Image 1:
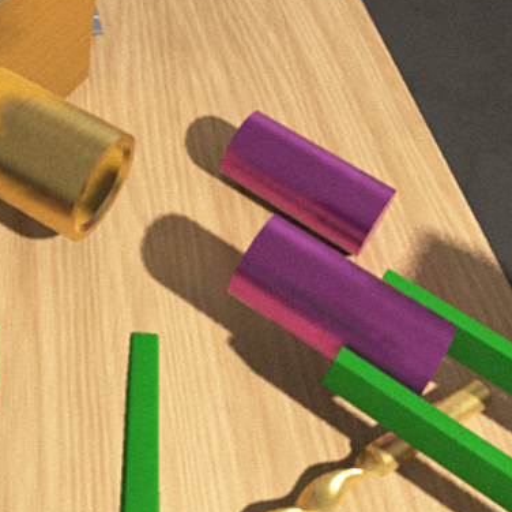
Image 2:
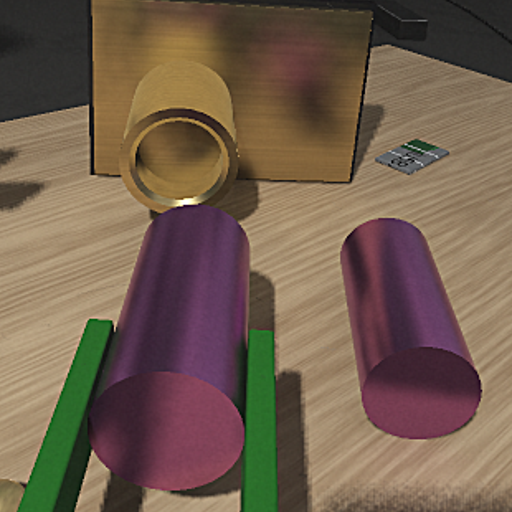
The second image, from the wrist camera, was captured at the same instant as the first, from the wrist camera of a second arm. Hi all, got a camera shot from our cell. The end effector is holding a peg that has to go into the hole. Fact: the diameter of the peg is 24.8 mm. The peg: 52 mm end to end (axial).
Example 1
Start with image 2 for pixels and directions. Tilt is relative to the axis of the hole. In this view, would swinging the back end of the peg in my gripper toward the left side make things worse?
Yes

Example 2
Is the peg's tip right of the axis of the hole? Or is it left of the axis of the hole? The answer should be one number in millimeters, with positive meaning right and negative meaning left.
5.1

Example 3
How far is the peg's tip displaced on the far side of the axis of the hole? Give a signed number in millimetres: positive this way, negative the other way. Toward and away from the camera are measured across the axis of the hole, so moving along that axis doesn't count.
0.3
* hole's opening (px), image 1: (103, 187)
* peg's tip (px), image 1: (252, 253)
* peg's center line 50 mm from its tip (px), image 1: (424, 363)
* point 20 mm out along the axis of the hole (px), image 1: (163, 221)
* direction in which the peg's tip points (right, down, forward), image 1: [-0.80, -0.47, 0.36]
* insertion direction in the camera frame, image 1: [-0.85, -0.43, 0.30]
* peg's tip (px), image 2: (196, 251)
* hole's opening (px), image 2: (179, 163)
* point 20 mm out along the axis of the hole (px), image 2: (177, 196)
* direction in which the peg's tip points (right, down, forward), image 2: [0.01, -0.38, 0.93]
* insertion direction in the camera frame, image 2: [-0.07, -0.38, 0.92]
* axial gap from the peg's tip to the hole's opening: 45.3 mm
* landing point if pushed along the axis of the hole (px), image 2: (196, 165)
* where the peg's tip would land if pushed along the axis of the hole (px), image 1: (113, 177)

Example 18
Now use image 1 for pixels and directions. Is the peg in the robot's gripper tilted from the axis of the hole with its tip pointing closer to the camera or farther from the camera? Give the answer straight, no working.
farther

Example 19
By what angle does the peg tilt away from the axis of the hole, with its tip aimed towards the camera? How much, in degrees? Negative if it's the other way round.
-3.0

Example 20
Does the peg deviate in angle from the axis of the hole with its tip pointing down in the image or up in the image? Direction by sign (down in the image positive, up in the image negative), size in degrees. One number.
-4.0

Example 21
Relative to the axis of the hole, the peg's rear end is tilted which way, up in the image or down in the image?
down
